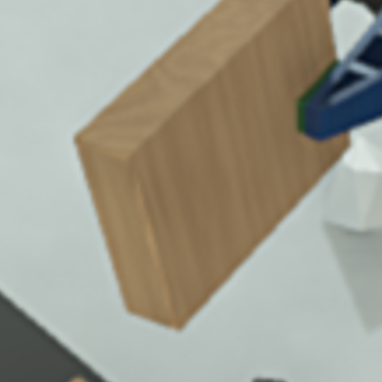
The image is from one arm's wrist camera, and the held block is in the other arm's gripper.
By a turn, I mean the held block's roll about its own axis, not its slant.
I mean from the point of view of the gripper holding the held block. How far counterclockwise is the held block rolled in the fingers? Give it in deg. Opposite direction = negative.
-10
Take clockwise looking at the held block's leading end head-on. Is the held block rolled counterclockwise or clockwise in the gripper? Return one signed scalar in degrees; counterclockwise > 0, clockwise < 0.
10
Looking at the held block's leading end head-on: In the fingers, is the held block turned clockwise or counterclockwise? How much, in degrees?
Counterclockwise, 10 deg
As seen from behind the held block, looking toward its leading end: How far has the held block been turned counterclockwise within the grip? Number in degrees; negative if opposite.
-10
